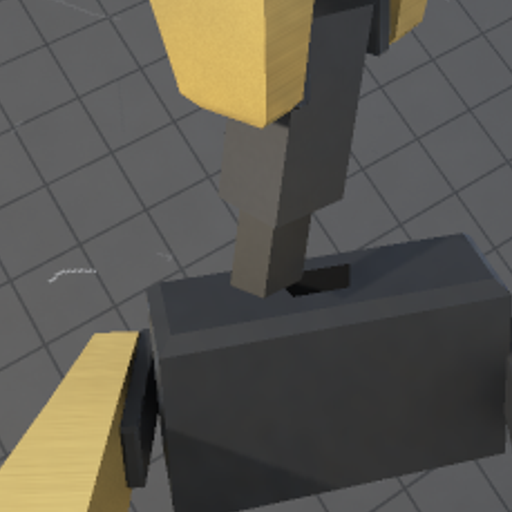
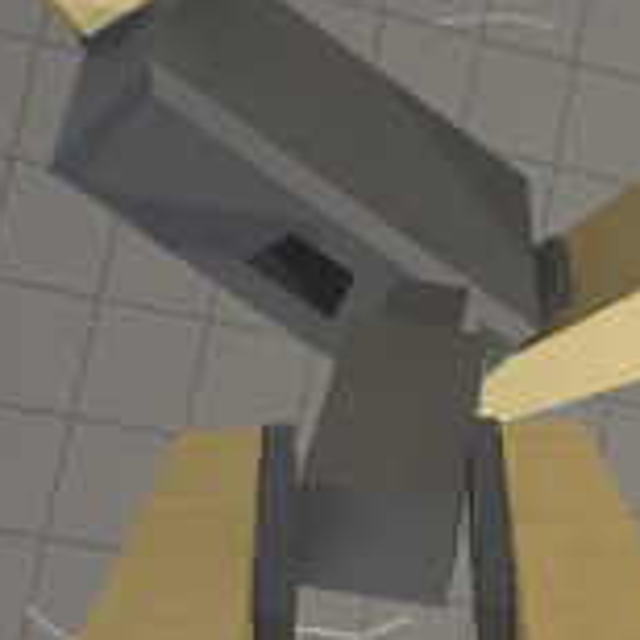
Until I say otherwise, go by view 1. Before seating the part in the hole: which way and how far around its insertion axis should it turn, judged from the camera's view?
clockwise 35°
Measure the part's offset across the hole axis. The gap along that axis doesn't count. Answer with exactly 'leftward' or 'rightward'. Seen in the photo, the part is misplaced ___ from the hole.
leftward
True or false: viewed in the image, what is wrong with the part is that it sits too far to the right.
False
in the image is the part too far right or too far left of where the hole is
too far left
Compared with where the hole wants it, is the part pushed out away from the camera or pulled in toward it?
Pulled in
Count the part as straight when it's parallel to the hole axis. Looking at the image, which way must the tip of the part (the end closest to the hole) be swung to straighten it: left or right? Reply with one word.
right
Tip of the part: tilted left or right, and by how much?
Left by 9°
